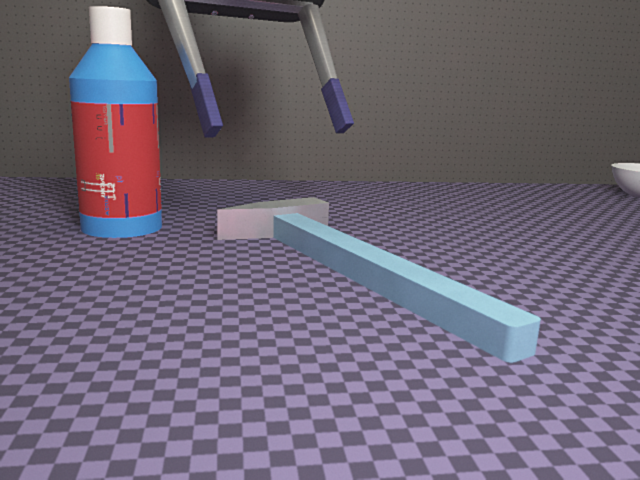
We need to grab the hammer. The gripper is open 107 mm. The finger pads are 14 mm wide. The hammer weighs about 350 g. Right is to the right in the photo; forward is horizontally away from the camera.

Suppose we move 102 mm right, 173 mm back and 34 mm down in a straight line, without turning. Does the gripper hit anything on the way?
No
